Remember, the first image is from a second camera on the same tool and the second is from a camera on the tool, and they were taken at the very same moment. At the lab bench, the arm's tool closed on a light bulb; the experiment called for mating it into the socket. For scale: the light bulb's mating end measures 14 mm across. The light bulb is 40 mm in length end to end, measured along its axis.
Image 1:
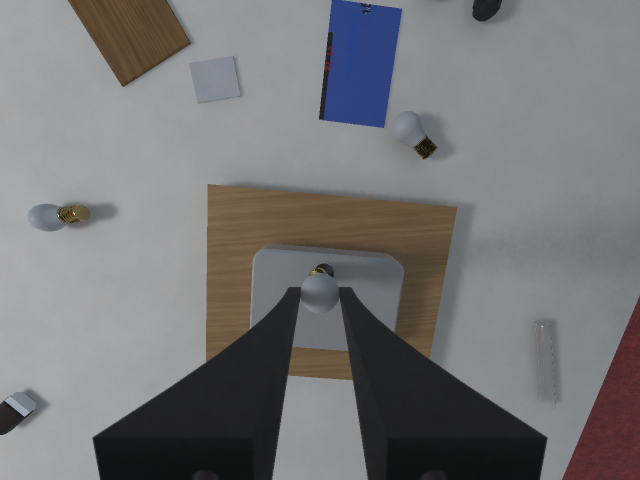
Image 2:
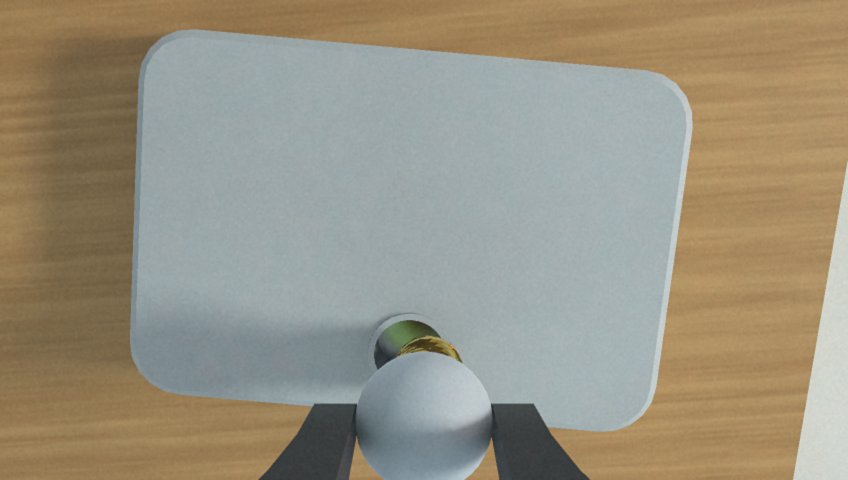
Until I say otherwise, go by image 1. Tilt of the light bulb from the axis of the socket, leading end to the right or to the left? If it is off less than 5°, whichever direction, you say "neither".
neither
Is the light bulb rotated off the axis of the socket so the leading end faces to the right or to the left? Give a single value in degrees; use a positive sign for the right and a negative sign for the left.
-1
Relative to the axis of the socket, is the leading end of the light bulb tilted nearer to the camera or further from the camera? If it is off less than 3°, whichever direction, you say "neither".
neither
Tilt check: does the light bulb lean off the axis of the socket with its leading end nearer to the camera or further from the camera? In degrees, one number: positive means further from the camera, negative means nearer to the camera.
-1
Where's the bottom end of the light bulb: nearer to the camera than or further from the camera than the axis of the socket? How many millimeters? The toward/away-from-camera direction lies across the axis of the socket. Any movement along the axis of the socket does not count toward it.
0 mm
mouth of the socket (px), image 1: [324, 273]
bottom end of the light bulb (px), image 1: [318, 276]
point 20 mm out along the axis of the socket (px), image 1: [324, 282]
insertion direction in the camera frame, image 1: [-0.01, -0.17, 0.99]
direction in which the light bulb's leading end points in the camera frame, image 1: [-0.03, -0.18, 0.98]
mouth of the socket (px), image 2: [409, 354]
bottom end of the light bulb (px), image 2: [429, 368]
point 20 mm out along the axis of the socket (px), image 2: [407, 387]
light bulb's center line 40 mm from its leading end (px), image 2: [421, 448]
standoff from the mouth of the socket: 8 mm
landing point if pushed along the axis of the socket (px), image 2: [429, 355]
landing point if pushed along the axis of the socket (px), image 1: [318, 273]
